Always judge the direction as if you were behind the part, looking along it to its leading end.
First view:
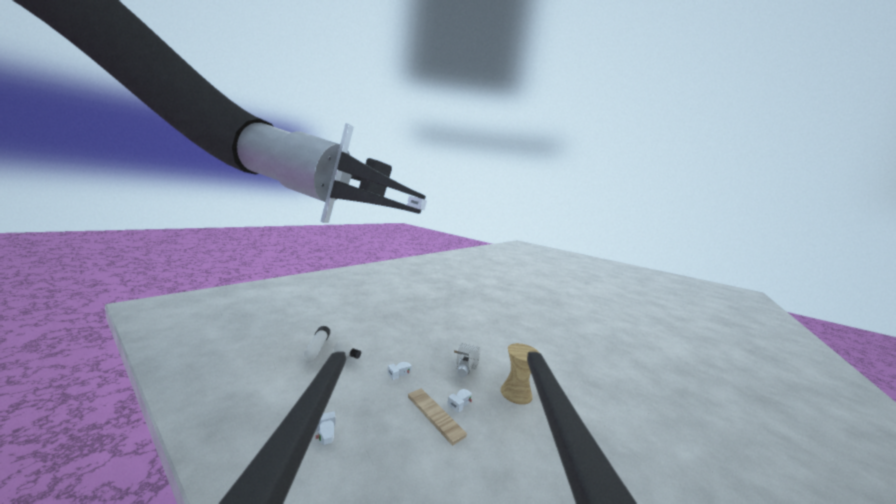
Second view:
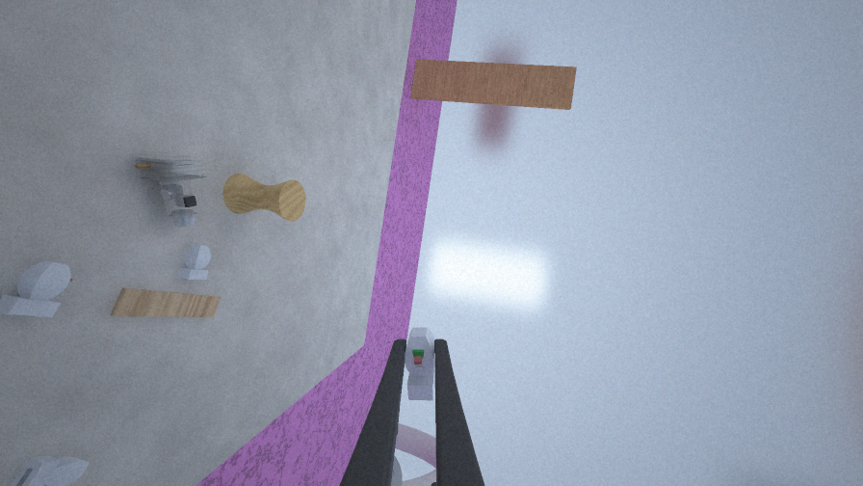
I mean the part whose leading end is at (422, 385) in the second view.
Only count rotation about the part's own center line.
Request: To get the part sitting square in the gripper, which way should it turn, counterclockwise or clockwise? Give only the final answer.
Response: counterclockwise

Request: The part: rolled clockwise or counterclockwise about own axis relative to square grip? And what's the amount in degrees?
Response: 4 degrees clockwise

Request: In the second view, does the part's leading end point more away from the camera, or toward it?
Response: away
